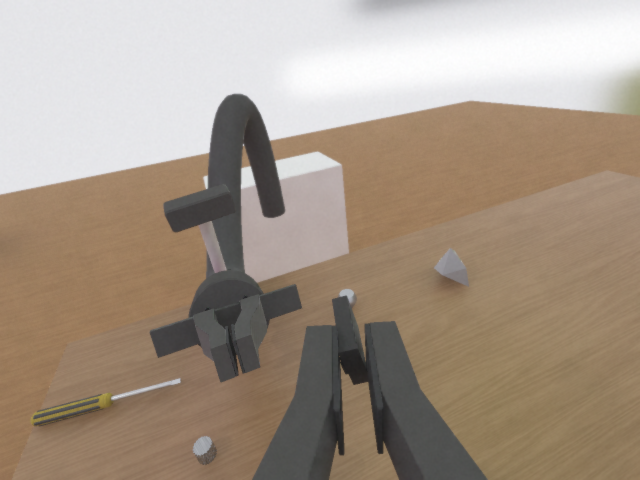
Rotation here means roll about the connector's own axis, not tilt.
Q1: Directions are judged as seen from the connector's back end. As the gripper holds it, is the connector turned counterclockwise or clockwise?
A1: Counterclockwise
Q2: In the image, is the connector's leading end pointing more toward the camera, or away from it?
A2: Away
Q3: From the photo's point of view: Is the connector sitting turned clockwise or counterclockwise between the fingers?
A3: Counterclockwise
